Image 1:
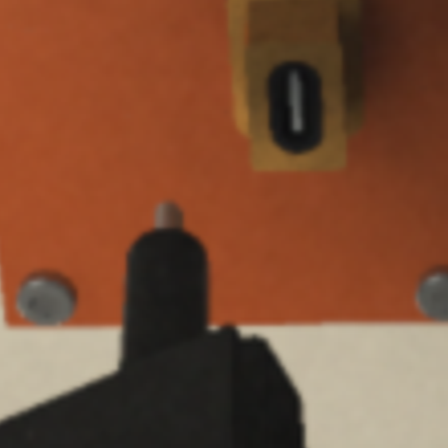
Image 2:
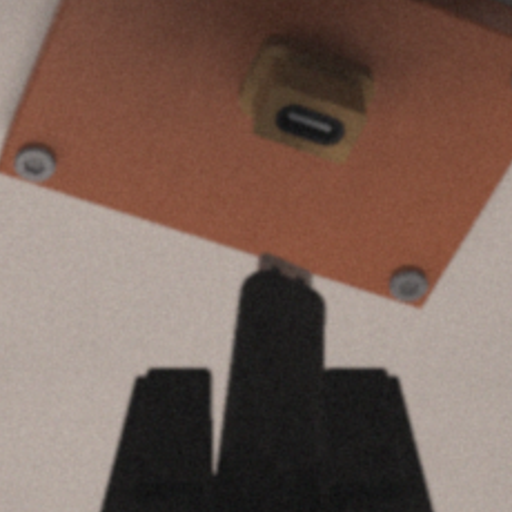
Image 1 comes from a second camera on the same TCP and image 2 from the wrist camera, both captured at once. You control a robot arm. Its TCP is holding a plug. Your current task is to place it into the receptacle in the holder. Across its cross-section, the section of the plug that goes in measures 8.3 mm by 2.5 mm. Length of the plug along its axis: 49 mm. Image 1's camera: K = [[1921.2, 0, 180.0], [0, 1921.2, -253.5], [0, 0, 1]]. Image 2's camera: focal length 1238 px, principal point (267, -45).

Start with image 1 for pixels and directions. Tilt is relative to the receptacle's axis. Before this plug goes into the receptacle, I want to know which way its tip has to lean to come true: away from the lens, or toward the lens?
Toward the lens
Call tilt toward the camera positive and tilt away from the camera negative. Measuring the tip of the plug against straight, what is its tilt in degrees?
-7.4°
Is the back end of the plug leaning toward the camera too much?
Yes
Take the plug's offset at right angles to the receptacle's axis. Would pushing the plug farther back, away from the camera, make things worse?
Yes
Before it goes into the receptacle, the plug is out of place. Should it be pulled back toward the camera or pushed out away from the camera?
Pulled back
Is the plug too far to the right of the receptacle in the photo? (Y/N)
N
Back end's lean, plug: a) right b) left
a
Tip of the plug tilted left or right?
Left
